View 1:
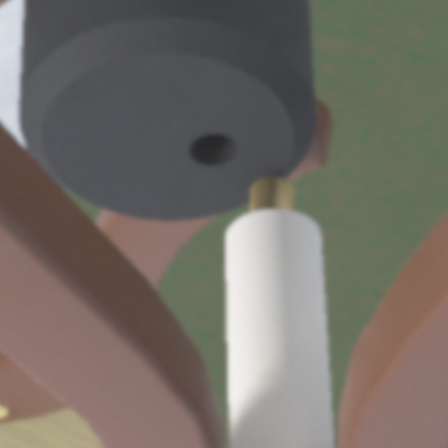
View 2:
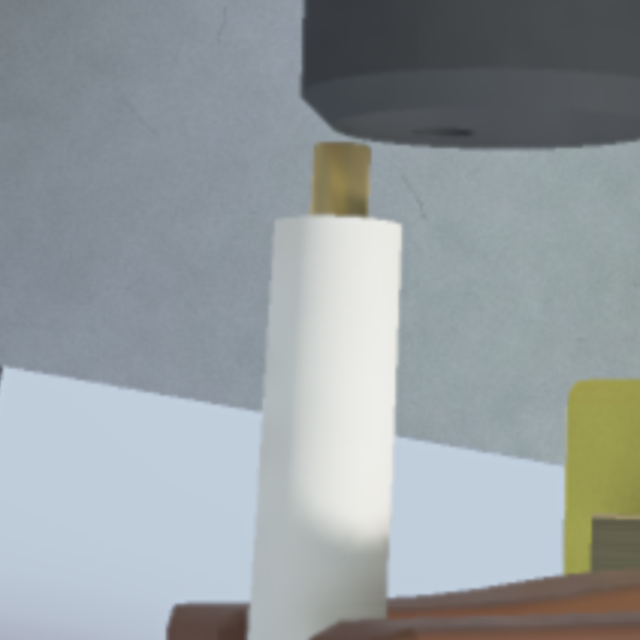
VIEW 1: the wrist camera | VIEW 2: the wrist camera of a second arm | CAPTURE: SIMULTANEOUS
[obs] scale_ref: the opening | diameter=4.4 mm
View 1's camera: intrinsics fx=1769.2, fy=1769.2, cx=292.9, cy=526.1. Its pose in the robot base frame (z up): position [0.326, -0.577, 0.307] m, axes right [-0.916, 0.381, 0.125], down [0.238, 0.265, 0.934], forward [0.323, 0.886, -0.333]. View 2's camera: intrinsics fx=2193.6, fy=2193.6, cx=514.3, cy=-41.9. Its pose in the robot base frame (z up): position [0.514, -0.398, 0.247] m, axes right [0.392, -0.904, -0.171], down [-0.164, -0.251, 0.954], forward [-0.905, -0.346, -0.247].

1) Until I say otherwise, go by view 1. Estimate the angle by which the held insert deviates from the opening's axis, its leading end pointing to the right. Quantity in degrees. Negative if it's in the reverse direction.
0
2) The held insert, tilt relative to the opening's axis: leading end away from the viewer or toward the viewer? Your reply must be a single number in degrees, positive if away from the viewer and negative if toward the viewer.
-2
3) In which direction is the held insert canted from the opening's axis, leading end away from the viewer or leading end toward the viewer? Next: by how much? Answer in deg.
2 degrees toward
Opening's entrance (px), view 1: (214,150)
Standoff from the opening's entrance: 1 mm
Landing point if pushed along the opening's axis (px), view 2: (342,132)
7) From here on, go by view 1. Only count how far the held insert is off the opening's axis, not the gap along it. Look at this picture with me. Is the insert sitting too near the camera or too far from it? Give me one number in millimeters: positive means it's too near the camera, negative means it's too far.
-4 mm
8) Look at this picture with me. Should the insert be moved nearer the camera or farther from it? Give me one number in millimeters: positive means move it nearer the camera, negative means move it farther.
+4 mm
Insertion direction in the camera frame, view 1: [-0.04, -0.88, 0.47]
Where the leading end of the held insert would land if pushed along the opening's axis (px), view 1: (271,181)
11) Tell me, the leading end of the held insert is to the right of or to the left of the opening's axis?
Right
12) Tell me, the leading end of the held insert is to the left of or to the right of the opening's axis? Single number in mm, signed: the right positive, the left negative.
5
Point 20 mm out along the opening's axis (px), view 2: (438,434)
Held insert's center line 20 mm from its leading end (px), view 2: (326,447)
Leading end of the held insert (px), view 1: (271,189)
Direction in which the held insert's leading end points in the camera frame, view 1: [-0.04, -0.90, 0.44]
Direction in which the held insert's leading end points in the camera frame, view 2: [0.03, -0.97, 0.23]
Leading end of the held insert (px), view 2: (342,145)
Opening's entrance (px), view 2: (442,132)
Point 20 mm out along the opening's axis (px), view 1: (218,336)
